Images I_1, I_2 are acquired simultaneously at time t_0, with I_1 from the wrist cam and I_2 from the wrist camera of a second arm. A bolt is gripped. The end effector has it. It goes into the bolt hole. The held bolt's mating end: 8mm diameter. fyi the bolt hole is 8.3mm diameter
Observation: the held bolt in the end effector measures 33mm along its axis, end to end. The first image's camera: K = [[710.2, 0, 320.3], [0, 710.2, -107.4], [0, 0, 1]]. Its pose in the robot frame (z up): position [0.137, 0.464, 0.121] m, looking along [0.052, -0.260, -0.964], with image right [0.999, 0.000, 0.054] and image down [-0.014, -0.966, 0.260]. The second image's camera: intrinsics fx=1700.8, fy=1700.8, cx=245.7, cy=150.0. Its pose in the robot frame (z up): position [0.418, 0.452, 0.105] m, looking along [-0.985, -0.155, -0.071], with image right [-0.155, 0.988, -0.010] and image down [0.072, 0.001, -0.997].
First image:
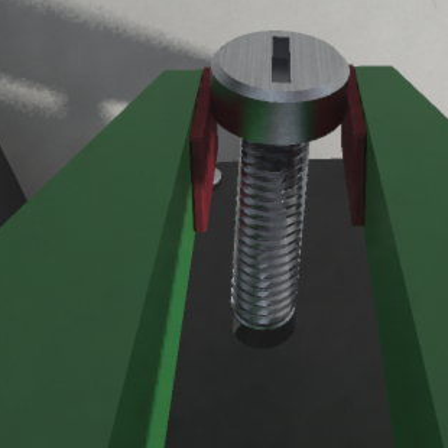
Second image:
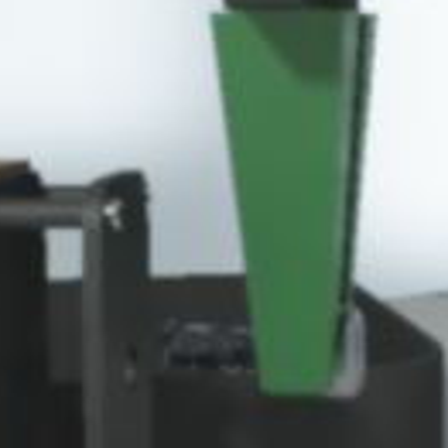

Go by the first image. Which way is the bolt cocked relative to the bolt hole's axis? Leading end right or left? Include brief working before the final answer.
Leading end at (263, 305)
30 mm back along its center line: (279, 84)
If it were straight, that would be at (258, 84)
The difference has a component of 20.3 px right
At about 9.09 px/mm, that's 20.3 / 9.09 = 2.2 mm
Its rear end leans asin(2.2 / 30) = 4° that way, so its leading end points left
Answer: left
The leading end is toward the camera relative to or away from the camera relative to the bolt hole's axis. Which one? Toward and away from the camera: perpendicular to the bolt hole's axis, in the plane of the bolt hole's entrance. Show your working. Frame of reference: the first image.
The first image: leading end at (263, 305), bolt hole at (264, 320)
The second image: leading end at (167, 345), bolt hole at (131, 367)
Let g be the gap along the axis, d the offset away from the first image's camera, and s the offset to the right in the first image
s ≈ -0.1 mm
In the first image it looks 1.6 mm out along the axis: 0.69 g + 0.72 d = 1.6
In the second image it looks -3.9 mm across the axis (down is positive): 0.97 d + 0.24 s = -3.9
Solving: g = 6.5 mm, d = -4.0 mm
Answer: toward
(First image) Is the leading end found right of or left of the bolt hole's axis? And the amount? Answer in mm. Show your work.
Leading end at (263, 305), bolt hole at (264, 320)
Gap along the axis ≈ 6.4 mm
Pushed straight in, it lands at (264, 348)
Its miss has a component of 0.9 px left
Scale that way ≈ 7.96 px/mm
Offset = 0.9 / 7.96 = 0.1 mm
Answer: left, 0.1 mm
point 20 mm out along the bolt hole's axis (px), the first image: (261, 187)
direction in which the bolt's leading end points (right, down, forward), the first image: [-0.08, 0.96, 0.25]
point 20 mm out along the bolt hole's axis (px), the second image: (245, 370)
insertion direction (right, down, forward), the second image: [-0.99, 0.00, 0.16]
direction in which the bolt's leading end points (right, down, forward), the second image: [-0.97, -0.01, 0.23]
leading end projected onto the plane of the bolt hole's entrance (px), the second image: (131, 344)
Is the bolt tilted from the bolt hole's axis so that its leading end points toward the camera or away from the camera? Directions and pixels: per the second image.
away
